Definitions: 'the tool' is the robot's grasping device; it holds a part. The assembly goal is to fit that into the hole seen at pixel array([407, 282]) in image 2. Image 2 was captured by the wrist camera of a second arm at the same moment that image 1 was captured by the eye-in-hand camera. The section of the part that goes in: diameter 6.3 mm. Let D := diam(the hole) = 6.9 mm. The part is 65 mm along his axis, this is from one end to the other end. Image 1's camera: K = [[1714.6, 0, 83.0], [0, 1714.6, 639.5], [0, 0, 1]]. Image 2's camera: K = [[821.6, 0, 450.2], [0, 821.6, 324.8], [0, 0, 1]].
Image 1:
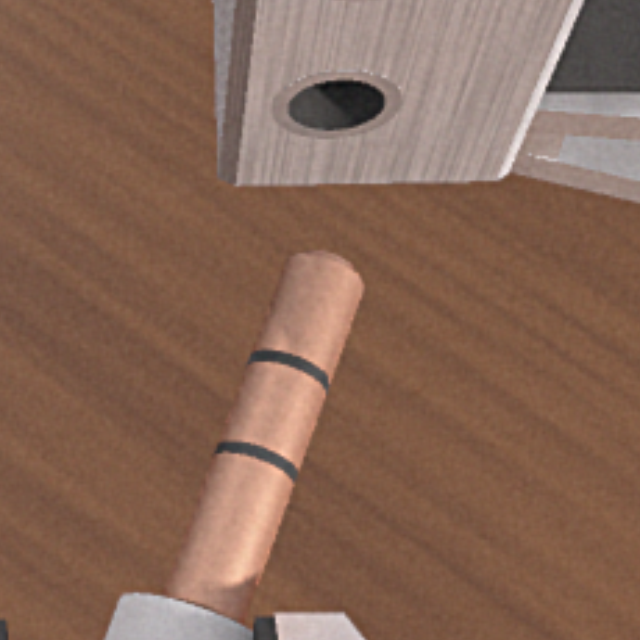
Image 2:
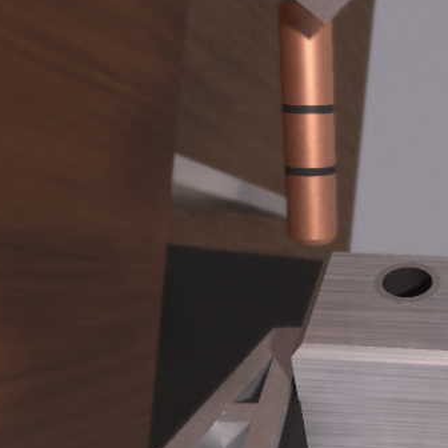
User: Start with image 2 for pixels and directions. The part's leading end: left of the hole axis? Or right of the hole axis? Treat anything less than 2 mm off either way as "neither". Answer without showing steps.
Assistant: left
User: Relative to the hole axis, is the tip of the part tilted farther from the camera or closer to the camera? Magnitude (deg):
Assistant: closer, 20.1°
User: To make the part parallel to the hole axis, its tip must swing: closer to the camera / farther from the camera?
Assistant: farther
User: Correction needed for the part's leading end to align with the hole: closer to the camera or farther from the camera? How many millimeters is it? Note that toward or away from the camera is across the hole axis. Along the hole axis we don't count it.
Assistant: closer, 2 mm
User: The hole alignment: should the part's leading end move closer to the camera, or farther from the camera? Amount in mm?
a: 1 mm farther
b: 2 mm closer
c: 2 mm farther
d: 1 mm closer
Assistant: b
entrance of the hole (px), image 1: (336, 105)
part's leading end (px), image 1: (327, 265)
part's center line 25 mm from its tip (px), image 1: (219, 564)
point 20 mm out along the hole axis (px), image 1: (347, 374)
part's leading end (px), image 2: (312, 241)
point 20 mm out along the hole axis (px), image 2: (400, 149)
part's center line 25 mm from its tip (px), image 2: (305, 39)
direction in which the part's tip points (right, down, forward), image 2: [-0.02, 0.94, 0.34]
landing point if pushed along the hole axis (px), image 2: (318, 280)
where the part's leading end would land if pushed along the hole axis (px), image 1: (324, 188)
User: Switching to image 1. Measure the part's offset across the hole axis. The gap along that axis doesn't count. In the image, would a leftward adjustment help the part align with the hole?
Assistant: No
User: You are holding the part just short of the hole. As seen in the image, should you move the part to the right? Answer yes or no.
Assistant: Yes
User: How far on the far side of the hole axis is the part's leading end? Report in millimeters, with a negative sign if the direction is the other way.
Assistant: 12
